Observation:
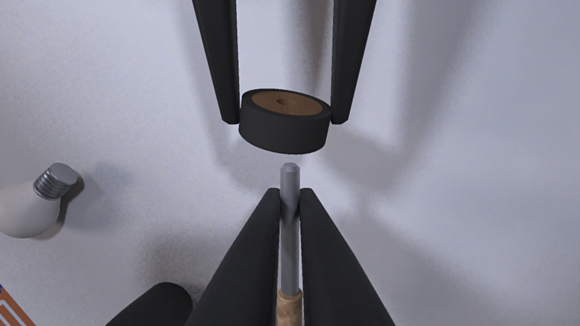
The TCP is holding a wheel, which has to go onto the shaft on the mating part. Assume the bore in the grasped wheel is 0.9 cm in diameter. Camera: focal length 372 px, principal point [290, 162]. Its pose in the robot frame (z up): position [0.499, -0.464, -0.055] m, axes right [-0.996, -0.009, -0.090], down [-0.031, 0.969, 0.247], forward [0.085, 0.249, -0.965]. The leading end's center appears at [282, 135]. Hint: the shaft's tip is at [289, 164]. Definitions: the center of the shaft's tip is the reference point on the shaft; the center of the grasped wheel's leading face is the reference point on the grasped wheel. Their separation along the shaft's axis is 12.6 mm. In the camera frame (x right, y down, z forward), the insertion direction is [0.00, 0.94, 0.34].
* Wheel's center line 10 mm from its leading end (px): [285, 113]
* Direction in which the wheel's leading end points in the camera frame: [-0.16, 0.88, 0.44]
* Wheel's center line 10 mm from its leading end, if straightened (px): [281, 112]
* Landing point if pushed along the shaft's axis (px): [282, 164]
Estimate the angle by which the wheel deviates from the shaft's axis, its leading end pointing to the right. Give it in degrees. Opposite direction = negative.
-9
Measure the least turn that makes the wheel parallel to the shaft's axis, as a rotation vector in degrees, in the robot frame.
[6, 1, 10]
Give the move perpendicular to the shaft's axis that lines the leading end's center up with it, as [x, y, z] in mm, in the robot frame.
[-3.4, 0.0, 0.3]
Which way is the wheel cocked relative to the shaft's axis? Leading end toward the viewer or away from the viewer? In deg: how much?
Away, 7 deg
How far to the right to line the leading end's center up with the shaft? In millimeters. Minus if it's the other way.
3
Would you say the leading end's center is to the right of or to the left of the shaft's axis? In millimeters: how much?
Left, 3 mm
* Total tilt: 11 deg
